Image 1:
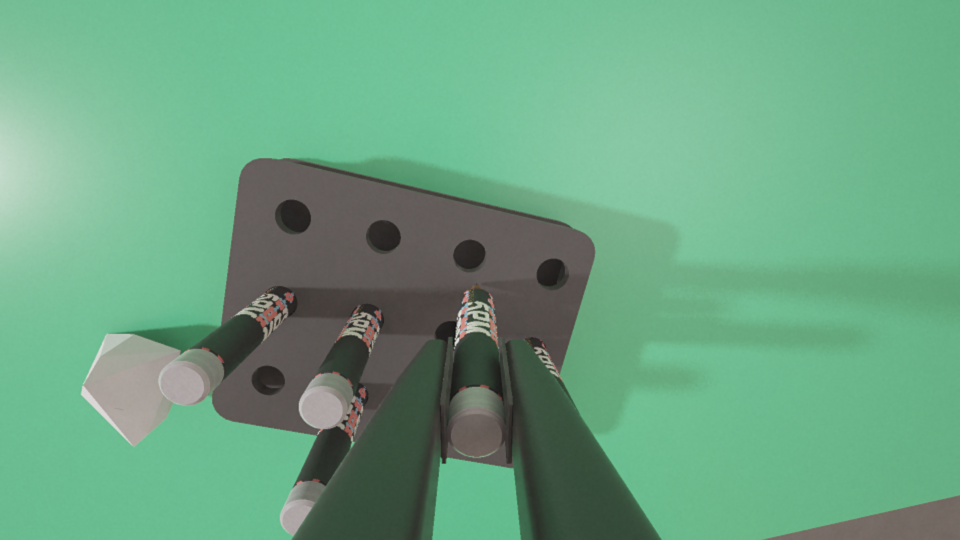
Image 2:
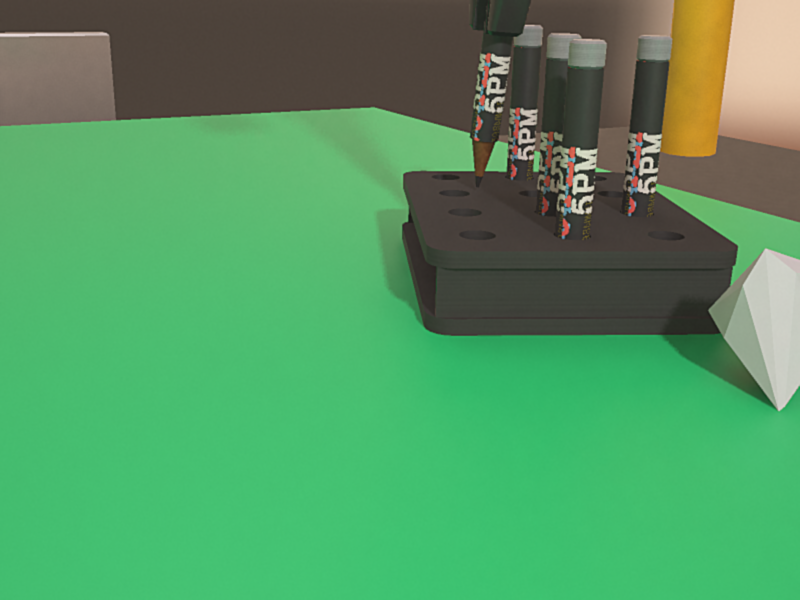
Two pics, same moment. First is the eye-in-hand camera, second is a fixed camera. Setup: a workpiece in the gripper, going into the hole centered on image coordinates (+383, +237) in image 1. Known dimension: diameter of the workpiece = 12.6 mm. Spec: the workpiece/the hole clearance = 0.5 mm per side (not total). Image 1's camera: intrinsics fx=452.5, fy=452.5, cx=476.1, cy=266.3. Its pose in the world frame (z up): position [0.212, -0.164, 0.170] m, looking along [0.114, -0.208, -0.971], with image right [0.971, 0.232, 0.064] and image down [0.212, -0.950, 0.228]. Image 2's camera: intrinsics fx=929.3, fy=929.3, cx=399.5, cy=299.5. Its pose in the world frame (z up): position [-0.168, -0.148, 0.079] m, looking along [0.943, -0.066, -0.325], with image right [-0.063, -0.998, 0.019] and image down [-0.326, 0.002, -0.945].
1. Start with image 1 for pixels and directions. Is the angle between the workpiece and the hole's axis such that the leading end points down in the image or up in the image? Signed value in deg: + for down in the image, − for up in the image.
-4

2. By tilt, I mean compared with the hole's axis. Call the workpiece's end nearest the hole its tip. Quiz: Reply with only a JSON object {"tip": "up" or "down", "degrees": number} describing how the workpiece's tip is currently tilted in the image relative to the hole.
{"tip": "up", "degrees": 4}

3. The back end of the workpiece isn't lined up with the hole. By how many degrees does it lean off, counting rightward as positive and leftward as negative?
-4°

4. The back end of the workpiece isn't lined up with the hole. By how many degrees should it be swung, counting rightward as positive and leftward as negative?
+4°

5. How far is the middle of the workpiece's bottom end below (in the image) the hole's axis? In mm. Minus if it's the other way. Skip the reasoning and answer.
20

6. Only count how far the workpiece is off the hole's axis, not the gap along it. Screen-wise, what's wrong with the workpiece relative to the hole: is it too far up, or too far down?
It's too far down on the screen.

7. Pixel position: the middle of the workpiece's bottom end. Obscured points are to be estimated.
x=476, y=284

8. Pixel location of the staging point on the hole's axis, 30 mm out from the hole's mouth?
x=371, y=252

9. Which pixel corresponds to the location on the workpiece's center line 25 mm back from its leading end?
x=476, y=308

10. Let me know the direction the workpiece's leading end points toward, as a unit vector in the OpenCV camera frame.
[0.00, -0.29, 0.96]

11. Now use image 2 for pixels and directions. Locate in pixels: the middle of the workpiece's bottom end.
x=477, y=187

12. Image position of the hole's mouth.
x=465, y=212

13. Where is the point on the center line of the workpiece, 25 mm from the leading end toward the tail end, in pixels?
x=485, y=131

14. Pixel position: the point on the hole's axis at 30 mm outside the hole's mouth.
x=468, y=137

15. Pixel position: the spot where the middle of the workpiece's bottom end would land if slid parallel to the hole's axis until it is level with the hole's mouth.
x=477, y=190

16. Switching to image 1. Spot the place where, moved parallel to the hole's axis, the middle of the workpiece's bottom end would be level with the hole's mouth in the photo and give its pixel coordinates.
x=476, y=283

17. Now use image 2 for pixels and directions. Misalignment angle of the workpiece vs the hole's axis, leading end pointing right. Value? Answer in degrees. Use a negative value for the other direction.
-5

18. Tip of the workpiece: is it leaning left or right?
Left.
